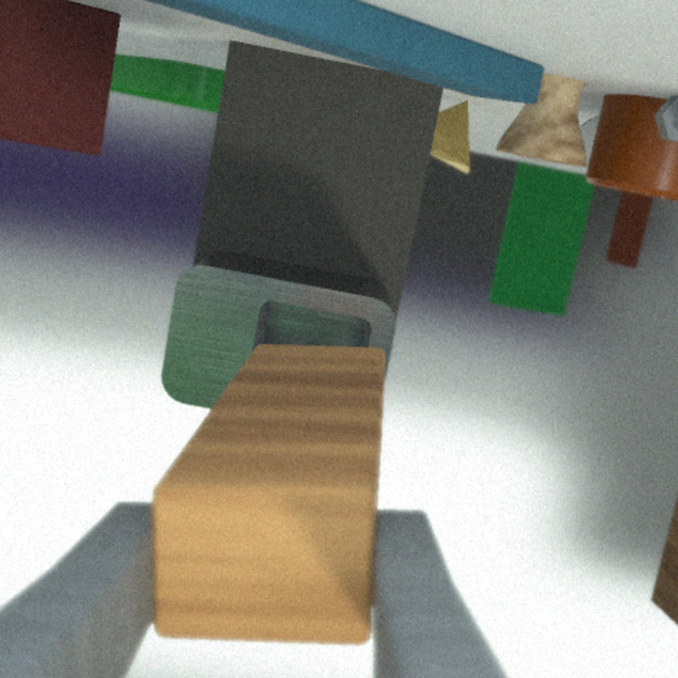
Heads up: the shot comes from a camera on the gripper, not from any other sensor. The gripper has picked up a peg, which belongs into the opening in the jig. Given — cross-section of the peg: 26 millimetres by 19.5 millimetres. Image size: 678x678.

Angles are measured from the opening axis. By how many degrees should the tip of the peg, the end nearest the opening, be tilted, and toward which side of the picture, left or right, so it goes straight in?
2° to the left
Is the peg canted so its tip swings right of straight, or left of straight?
Right
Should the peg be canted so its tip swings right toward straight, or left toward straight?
Left
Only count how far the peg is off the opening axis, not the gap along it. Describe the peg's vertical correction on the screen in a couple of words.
Move it down
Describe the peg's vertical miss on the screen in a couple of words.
Too far up
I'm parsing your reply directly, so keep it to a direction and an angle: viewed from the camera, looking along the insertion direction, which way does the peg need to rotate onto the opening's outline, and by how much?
clockwise 10°
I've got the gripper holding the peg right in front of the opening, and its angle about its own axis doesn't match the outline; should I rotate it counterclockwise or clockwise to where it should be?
Rotate it 10° clockwise.
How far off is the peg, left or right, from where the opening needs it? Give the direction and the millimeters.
5.0 mm right
